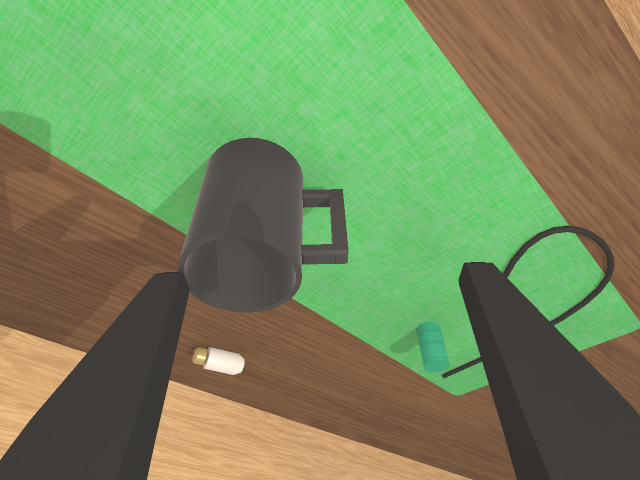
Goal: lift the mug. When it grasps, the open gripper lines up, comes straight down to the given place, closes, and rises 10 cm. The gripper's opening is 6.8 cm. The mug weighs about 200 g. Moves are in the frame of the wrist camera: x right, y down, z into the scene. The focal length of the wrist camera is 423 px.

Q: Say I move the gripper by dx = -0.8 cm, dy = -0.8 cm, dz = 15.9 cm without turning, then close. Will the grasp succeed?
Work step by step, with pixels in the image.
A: Open fingertips: [253, 242] and [362, 239]
Their height above the table: 6.4 cm
Way in: clear.
The fingers overlap it by 2.8 cm from their tips.
Width at the pads: 3.1 cm
Once gripped, the pads press on it about 5° from head-on.
Weight: about 200 g
Center of mass: [259, 216], 3.8 cm horizontally from the middle of where it's gripped
The pads can hold that.
Answer: Yes

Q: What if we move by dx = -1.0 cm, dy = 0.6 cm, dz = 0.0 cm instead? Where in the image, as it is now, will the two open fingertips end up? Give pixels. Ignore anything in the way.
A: [147, 304] and [422, 295]

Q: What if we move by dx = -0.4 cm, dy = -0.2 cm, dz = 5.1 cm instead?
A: [219, 261] and [404, 255]
